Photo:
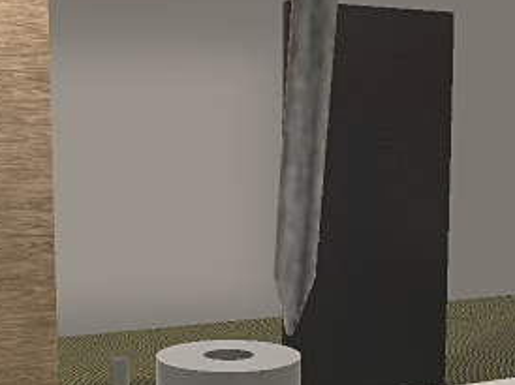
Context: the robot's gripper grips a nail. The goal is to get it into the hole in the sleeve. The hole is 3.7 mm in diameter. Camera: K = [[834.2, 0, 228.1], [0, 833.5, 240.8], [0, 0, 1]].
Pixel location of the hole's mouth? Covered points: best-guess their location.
[228, 354]
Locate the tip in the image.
[289, 334]
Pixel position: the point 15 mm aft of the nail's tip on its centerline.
[303, 148]
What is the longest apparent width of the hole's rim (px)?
51
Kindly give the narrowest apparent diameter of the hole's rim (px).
11
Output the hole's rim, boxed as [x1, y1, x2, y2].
[203, 349, 254, 360]
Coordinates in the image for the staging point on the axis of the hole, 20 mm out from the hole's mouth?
[228, 75]
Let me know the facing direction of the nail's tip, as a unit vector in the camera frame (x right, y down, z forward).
[-0.05, 0.97, 0.25]
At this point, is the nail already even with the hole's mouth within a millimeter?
Yes
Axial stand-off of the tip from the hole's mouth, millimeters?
0.2 mm
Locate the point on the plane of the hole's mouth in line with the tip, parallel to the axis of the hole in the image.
[289, 336]
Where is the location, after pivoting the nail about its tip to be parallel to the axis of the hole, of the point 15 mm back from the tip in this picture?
[290, 146]
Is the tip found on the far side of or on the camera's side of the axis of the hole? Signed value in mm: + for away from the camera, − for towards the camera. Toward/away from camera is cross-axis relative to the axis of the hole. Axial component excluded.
6.8
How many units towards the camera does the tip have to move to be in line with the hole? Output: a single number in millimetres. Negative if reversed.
6.8
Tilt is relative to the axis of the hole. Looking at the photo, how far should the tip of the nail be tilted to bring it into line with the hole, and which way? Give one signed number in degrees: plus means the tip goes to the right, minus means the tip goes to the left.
3°
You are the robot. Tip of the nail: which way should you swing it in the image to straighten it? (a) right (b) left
a
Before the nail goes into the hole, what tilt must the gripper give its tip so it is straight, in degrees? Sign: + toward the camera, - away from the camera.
+10°
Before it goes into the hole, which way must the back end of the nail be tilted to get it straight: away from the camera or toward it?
The back end must be tilted 10° away from the camera.
